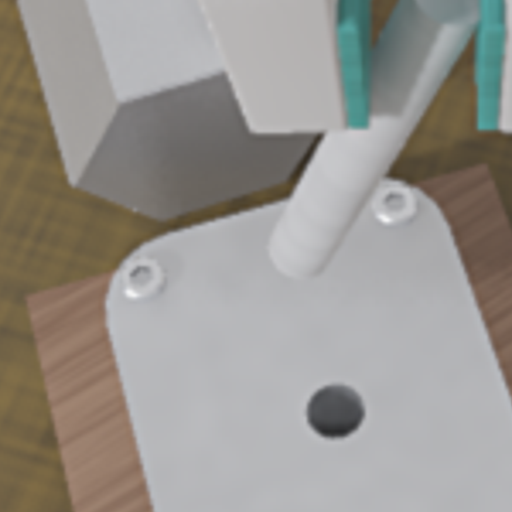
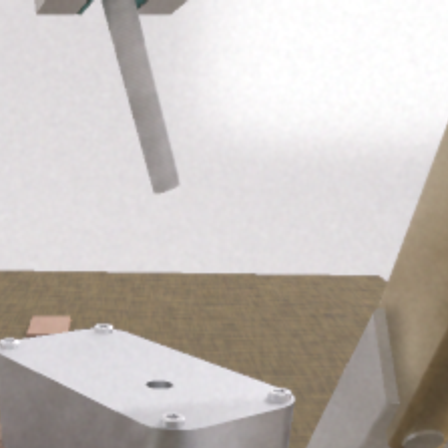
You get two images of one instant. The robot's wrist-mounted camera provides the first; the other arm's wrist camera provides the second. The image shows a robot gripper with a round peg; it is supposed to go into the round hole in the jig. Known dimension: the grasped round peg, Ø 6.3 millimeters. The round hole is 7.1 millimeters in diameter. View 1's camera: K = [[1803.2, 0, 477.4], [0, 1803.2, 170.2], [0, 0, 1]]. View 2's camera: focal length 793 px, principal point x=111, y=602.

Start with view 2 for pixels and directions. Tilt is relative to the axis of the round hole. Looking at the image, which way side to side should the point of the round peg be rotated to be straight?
Left
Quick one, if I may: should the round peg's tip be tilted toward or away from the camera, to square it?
Toward
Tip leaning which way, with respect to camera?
Away from the camera.
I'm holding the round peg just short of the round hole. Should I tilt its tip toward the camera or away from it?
Toward the camera.
